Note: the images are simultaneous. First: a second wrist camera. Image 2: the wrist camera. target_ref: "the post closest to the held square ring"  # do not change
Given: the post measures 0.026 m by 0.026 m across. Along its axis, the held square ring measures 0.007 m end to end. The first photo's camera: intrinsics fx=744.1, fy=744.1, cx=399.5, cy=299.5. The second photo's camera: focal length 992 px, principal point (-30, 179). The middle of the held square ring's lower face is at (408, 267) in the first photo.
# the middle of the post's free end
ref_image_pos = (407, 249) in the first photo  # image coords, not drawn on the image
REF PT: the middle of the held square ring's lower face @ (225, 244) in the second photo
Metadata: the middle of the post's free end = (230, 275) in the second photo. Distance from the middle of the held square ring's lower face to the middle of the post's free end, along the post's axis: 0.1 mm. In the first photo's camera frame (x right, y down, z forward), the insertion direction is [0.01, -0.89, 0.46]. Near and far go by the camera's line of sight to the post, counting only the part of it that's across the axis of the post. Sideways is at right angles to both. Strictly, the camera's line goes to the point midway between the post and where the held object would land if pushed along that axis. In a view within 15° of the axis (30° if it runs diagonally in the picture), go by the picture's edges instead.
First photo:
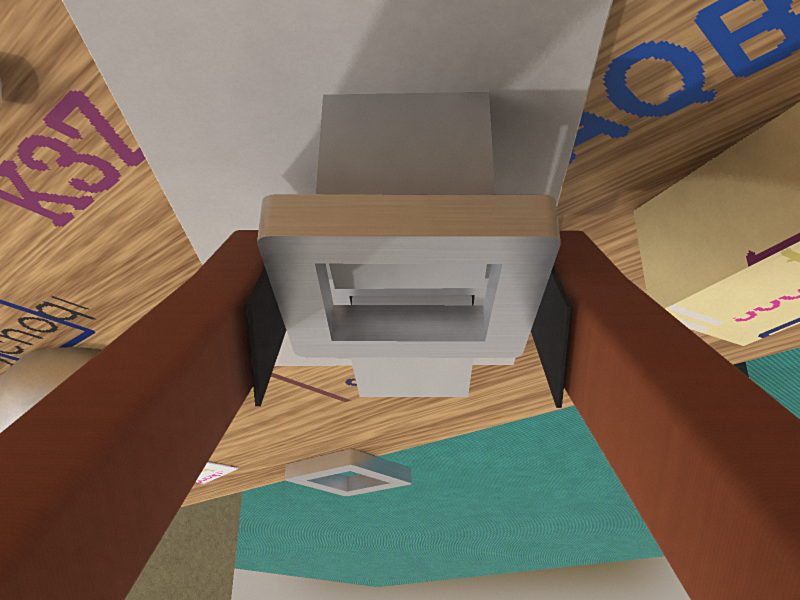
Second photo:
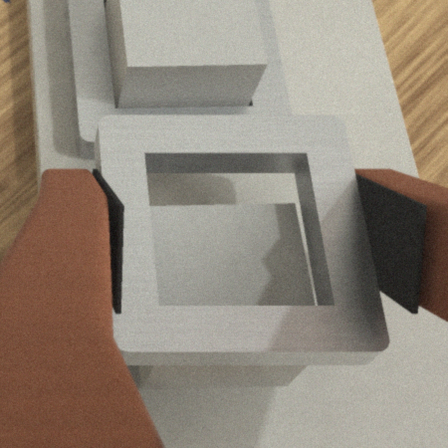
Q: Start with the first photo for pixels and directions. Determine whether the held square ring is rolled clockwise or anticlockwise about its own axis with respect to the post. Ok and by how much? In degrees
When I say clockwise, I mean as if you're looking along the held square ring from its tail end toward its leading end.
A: 1.3 degrees clockwise
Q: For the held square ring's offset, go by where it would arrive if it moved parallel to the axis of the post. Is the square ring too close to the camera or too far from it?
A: Too far
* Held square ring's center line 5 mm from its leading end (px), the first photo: (408, 294)
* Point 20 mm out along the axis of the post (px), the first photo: (406, 366)
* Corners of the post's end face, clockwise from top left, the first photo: (315, 203), (495, 201), (483, 287), (334, 289)
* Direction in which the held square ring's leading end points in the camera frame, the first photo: [0.01, -0.89, 0.46]
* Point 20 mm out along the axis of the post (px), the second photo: (262, 222)
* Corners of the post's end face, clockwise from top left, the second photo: (144, 206), (295, 203), (324, 348), (161, 352)
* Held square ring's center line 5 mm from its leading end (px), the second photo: (232, 231)
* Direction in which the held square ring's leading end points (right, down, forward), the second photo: [0.00, 0.47, 0.88]
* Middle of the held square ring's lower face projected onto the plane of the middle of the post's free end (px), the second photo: (225, 244)
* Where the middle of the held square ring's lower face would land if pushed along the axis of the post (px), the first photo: (408, 266)
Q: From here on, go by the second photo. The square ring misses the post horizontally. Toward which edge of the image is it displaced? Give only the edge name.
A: left
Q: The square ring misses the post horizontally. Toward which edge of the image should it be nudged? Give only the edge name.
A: right
